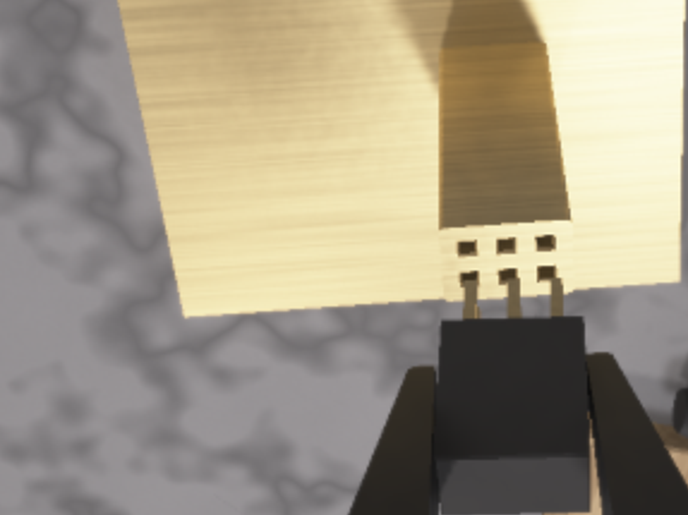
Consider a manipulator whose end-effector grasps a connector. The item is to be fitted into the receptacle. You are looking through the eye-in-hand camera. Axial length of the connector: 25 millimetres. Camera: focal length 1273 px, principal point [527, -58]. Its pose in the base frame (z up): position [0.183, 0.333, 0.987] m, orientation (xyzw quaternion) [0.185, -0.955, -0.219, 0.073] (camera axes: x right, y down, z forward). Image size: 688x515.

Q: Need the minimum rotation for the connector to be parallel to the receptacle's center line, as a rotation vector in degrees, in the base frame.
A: [10, 1, 0]
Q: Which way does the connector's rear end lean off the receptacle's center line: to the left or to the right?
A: Left
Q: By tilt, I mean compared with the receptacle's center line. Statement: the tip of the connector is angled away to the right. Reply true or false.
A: true
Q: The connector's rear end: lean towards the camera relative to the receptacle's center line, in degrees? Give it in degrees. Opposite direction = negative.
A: -10
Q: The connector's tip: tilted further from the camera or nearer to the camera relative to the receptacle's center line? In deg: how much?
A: 10° nearer
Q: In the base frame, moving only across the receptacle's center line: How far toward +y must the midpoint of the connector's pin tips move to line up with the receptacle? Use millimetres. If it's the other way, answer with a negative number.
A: 4.3
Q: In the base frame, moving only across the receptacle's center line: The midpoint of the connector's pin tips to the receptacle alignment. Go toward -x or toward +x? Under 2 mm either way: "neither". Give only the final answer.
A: neither
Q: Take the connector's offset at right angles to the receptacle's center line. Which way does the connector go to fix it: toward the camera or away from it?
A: Away from the camera, 4.5 mm.
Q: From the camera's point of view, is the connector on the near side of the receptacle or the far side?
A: The near side.
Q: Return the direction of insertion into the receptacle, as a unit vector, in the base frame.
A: [0.00, 0.00, -1.00]
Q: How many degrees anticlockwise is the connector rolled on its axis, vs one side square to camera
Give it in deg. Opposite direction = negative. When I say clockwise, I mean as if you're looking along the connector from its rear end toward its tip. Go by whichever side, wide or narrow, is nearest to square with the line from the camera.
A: 3
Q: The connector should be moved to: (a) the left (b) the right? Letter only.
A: a
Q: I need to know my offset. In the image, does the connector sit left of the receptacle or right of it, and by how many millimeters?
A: Right of it, 0.6 mm
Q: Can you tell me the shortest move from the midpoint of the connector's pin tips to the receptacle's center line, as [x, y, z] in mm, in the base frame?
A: [-1.4, 4.3, 0.0]
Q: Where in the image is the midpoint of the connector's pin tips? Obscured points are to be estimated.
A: [514, 296]
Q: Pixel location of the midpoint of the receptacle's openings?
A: [507, 261]
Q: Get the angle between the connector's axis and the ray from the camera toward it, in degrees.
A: 52
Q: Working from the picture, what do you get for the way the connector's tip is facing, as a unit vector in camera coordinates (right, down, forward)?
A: [0.00, -0.59, 0.81]
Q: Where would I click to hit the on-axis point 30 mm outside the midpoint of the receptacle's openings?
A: [519, 444]
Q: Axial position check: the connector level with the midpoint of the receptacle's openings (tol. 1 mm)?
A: No
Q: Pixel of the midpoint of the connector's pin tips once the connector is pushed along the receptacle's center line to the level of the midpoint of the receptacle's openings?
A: [510, 233]
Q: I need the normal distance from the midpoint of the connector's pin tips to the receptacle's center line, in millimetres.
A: 4.5
